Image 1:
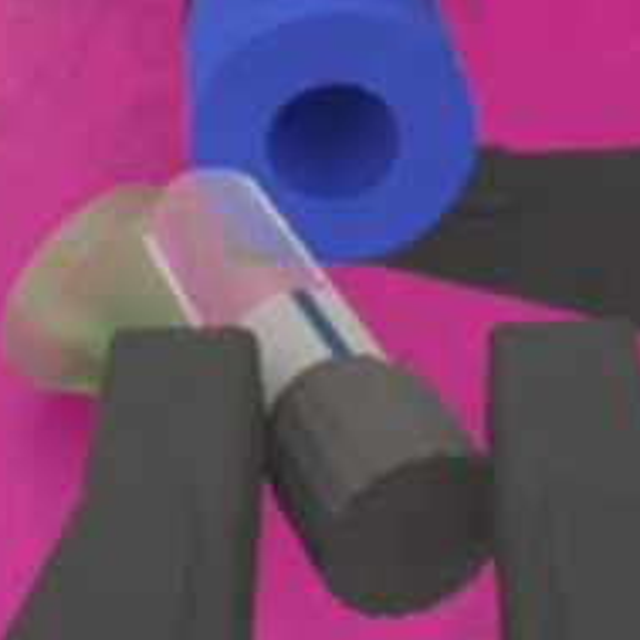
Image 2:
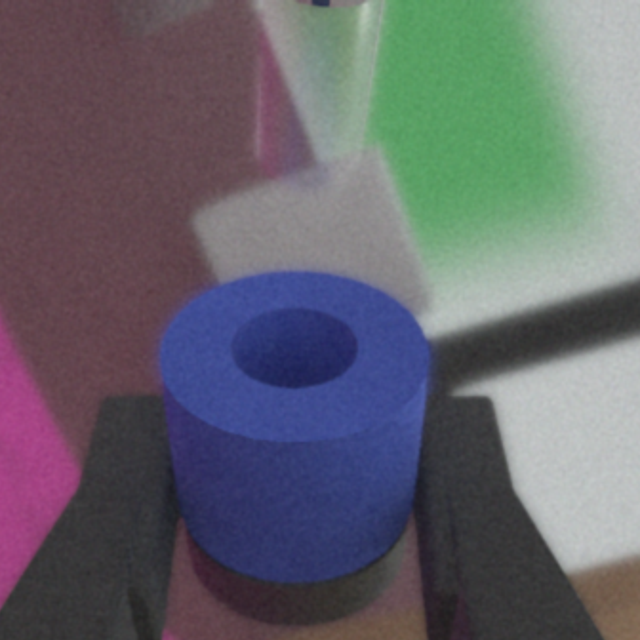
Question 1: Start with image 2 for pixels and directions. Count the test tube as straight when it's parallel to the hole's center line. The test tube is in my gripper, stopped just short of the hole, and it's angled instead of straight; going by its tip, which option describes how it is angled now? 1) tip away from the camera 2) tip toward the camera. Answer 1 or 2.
1
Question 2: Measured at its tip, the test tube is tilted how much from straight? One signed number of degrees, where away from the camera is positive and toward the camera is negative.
+15°
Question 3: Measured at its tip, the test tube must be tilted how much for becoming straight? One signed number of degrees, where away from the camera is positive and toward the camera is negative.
-15°
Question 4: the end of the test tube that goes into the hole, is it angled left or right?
left
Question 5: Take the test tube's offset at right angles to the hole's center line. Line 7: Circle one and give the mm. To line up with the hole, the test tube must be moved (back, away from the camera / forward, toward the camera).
Forward, toward the camera, 11.4 mm
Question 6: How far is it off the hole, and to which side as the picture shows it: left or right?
1.2 mm to the right
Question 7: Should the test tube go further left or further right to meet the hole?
left
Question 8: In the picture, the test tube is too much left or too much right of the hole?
Too much right
